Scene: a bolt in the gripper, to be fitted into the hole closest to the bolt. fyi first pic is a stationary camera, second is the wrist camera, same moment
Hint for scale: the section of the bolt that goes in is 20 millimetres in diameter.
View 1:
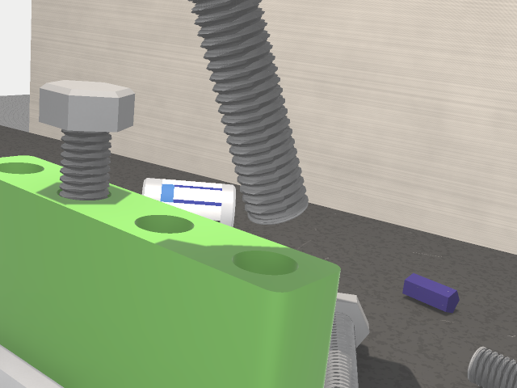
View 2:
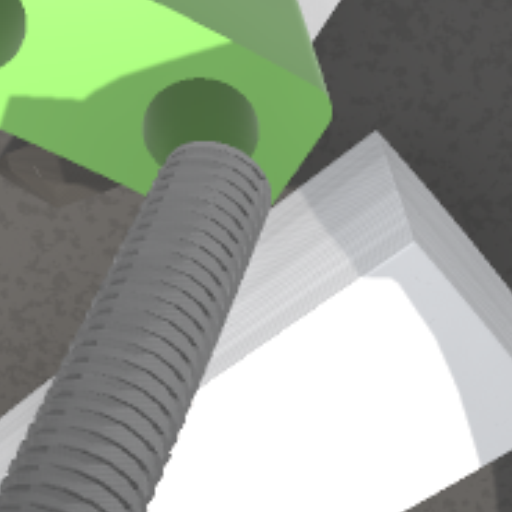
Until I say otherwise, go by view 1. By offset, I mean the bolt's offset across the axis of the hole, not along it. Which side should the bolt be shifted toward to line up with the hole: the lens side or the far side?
the far side

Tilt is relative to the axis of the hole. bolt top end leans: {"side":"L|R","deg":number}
{"side":"L","deg":19}

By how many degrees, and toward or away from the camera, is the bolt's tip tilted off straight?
10 degrees, away from the camera.

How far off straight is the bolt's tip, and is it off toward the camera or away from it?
10°, away from the camera

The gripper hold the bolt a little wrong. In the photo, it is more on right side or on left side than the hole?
Right side
